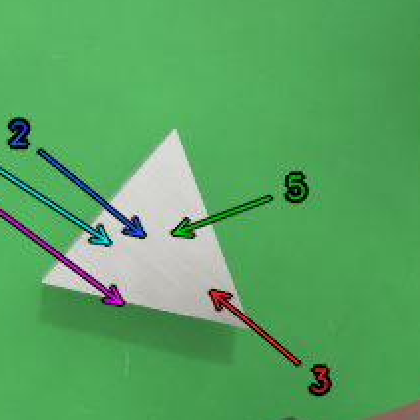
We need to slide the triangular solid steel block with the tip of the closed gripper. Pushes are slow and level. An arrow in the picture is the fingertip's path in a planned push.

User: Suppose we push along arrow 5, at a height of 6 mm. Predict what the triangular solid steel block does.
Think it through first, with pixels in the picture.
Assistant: The push goes from [269, 198] to [174, 233].
In the picture, it goes mostly left.
The center of mass is at [152, 244].
The push's line passes through the center of mass.
Pushing left, through the center of mass, slides it with almost no turn.
Answer: It slides along with almost no turn.
